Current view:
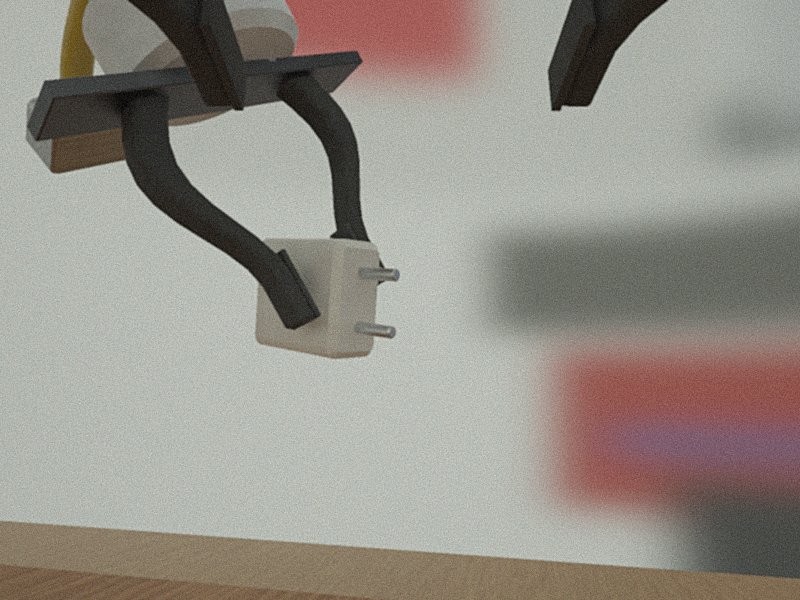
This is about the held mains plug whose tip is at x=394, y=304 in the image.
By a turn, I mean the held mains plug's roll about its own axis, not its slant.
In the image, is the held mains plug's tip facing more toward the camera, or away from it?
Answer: toward

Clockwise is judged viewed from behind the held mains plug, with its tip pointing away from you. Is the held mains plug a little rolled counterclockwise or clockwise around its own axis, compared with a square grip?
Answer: counterclockwise
